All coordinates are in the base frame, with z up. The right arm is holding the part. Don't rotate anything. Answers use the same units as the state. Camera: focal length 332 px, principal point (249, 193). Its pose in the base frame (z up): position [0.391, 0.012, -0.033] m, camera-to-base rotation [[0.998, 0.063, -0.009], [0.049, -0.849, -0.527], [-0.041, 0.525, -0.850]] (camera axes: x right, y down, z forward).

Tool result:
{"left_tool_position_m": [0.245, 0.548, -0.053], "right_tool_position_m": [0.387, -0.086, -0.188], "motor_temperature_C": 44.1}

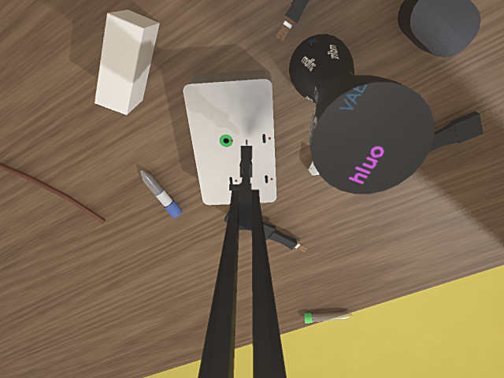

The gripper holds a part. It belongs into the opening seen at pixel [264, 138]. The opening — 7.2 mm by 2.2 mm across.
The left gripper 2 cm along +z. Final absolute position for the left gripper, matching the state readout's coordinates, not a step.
[0.245, 0.548, -0.033]

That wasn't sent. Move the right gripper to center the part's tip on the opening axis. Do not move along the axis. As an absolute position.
[0.400, -0.086, -0.188]
